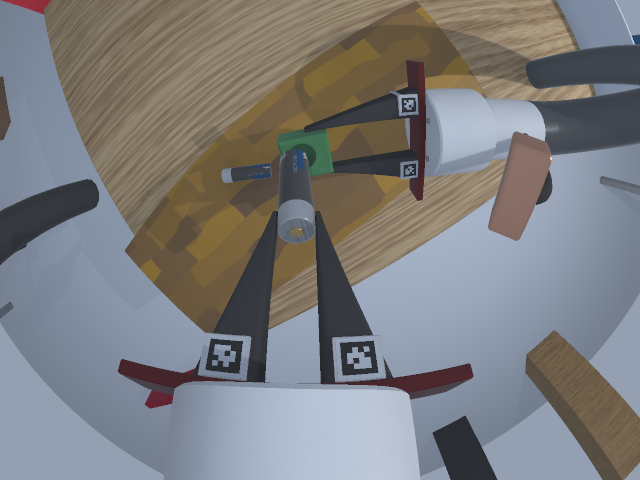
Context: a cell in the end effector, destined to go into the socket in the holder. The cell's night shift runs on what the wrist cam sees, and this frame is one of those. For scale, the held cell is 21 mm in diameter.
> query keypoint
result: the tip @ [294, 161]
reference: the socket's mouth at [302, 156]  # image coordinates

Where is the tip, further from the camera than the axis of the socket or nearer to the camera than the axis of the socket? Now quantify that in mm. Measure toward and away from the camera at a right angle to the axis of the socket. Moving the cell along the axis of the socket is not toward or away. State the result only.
nearer, 0.5 mm
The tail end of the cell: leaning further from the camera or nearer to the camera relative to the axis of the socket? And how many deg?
further, 8°
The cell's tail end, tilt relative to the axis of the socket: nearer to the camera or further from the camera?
further
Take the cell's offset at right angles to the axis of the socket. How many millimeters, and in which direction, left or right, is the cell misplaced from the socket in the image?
6.3 mm, left
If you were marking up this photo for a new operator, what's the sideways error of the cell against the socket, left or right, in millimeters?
Left, 6.3 mm
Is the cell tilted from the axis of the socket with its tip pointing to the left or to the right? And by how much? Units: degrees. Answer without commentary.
left, 1°
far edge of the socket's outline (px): [302, 169]
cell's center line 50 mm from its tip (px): [295, 206]
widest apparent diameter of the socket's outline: 28 px
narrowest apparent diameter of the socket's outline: 26 px
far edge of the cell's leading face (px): [294, 172]
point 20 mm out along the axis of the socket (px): [303, 167]
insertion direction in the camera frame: [-0.07, -0.65, 0.76]
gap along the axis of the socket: 8.6 mm
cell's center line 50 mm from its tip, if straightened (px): [294, 196]
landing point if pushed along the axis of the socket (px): [294, 156]
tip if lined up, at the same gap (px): [302, 161]
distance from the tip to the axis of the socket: 6.3 mm
